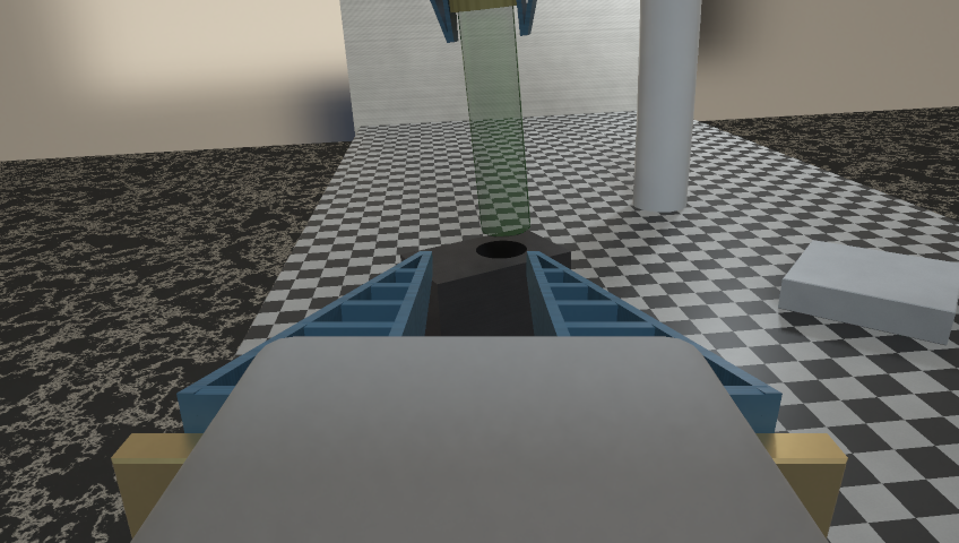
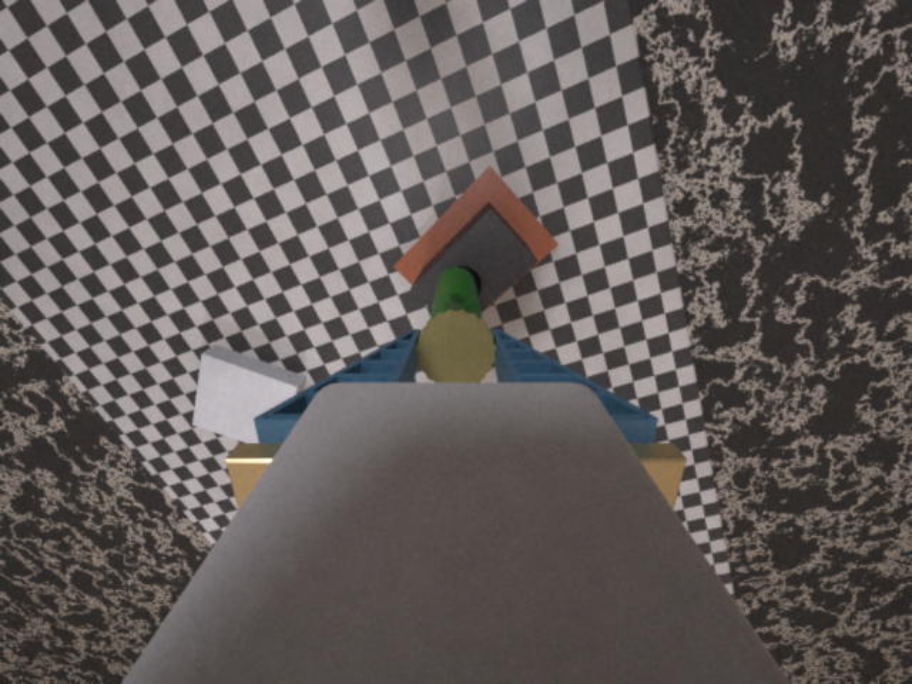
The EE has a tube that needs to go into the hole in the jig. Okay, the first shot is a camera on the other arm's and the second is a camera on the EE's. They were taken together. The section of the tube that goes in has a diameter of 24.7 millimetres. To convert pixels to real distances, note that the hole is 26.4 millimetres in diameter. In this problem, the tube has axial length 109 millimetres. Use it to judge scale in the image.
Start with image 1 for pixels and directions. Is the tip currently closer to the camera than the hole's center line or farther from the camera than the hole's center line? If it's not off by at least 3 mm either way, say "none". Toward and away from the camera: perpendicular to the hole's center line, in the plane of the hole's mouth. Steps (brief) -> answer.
Image 1: tip at (506, 229), hole at (501, 249)
Image 2: tip at (456, 286), hole at (462, 285)
Let g be the gap along the axis, d the offset away from image 1's camera, and s the offset to the right in image 1
s ≈ 2.7 mm
In image 1 it looks 9.9 mm out along the axis: 0.94 g + 0.35 d = 9.9
In image 2 it looks 0.9 mm out along the axis: 0.27 g + 0.89 d + 0.38 s = 0.9
Solving: g = 11.9 mm, d = -3.8 mm
Answer: Closer

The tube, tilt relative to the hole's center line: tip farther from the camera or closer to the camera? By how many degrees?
Farther, 1 degree

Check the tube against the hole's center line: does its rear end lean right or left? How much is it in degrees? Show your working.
Tip at (506, 229)
50 mm back along its center line: (496, 129)
If it were straight, that would be at (503, 128)
The difference has a component of 6.7 px left
At about 2.13 px/mm, that's 6.7 / 2.13 = 3.1 mm
Its rear end leans asin(3.1 / 50) = 4° that way, so its tip points right
Answer: Left, 4 degrees

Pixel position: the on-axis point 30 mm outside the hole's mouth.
(499, 192)

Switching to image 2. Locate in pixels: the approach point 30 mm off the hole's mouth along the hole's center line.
(460, 298)

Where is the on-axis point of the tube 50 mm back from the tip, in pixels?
(456, 308)

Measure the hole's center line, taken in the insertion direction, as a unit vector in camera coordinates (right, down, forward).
[0.06, -0.40, 0.92]

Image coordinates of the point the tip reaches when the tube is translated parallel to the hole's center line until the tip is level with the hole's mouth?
(457, 281)

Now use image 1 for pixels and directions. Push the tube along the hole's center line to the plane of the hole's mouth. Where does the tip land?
(506, 251)
